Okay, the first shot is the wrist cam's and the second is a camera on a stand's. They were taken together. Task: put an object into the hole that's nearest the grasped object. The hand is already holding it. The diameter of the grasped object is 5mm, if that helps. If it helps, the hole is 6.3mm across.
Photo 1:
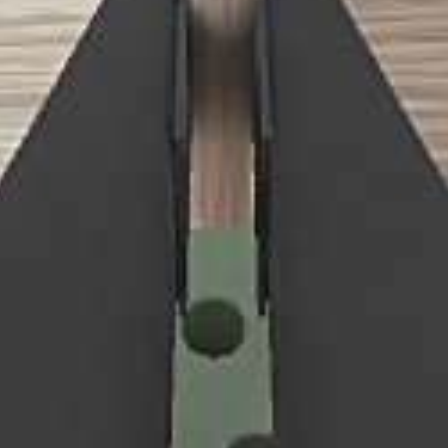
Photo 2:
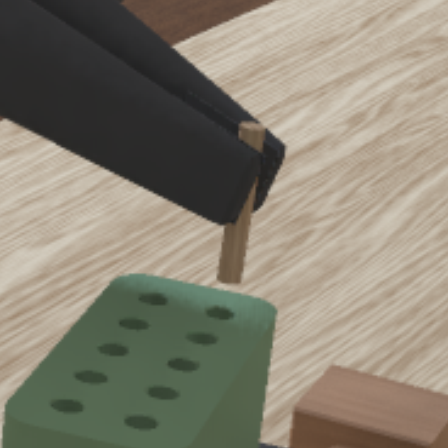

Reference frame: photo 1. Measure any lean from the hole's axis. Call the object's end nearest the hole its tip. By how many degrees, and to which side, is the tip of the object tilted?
3° to the right
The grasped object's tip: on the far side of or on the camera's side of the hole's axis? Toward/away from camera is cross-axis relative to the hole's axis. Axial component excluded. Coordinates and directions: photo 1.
far side
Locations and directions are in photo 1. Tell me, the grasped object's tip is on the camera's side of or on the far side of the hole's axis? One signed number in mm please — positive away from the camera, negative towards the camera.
4.5
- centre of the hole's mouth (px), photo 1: (213, 326)
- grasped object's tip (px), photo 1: (222, 206)
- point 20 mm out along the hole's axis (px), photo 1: (225, 213)
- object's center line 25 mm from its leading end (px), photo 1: (222, 28)
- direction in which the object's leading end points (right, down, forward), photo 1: [0.00, 0.61, 0.80]
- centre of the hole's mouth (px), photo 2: (202, 337)
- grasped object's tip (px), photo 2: (229, 280)
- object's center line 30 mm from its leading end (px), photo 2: (250, 138)
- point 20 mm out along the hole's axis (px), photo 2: (213, 246)
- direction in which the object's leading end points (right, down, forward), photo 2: [-0.13, 0.94, 0.31]
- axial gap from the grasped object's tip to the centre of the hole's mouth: 14.1 mm
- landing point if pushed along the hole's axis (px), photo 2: (220, 344)
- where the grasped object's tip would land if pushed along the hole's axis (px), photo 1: (214, 284)
